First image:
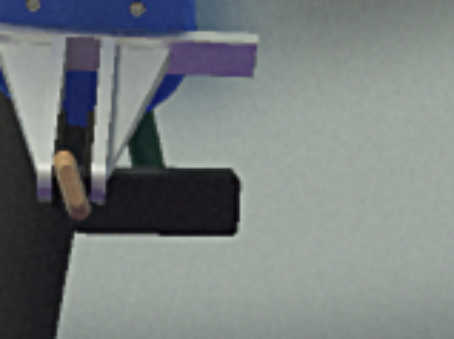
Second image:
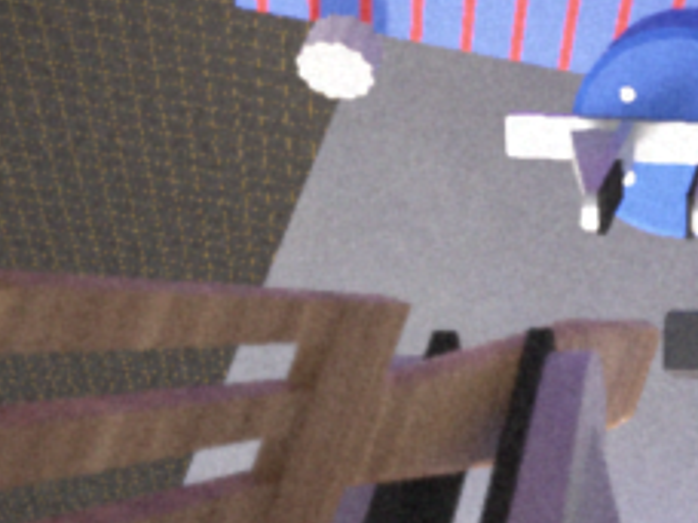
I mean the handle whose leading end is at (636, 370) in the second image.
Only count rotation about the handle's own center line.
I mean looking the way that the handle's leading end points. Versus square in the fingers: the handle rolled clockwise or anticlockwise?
Clockwise

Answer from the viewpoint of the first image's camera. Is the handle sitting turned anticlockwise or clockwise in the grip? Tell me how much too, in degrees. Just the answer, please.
Anticlockwise, 20°
